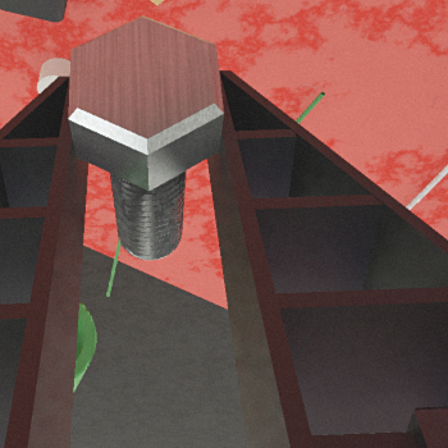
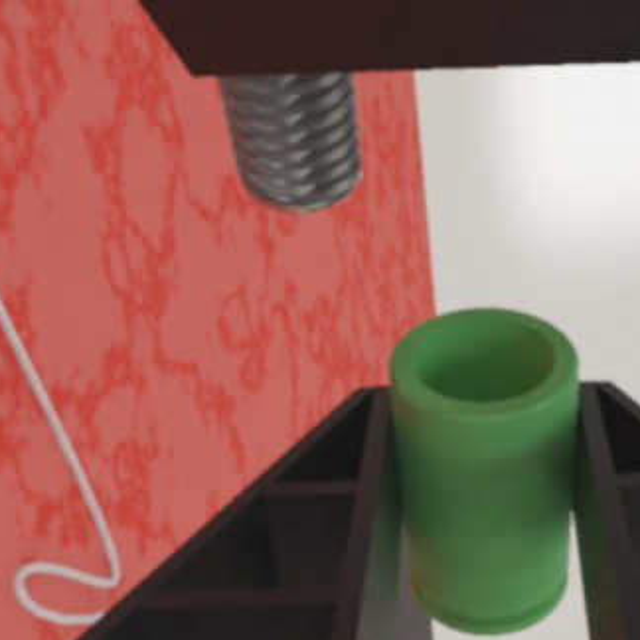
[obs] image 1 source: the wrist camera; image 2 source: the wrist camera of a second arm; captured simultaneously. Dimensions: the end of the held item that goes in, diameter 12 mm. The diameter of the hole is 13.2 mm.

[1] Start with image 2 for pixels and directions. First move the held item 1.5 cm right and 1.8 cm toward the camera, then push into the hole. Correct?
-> No. Swing the held item's tail end 14° away from the camera, pivoting on its leading end. Then make that move, and guide it straight in.

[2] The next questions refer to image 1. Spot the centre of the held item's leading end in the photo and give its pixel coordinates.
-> (150, 231)

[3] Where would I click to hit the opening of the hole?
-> (47, 335)

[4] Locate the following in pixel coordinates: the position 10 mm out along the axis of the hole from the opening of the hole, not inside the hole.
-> (53, 316)

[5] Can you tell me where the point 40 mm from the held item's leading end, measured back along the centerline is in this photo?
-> (145, 104)

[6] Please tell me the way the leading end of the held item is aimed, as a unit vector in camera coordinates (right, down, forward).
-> [0.01, 0.53, 0.85]

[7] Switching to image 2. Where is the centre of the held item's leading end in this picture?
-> (301, 174)

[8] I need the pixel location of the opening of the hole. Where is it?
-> (483, 357)

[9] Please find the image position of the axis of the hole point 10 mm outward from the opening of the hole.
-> (480, 261)

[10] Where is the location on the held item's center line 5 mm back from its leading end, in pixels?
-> (294, 131)

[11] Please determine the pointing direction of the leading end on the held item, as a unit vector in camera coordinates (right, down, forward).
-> [-0.03, 0.55, 0.83]

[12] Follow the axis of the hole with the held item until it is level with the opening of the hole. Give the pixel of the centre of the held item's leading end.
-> (316, 269)

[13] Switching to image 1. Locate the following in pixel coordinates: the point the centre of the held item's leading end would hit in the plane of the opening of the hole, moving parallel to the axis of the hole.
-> (138, 255)

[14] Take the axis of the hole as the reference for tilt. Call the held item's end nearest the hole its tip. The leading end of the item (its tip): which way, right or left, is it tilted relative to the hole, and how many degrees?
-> Right, 12°
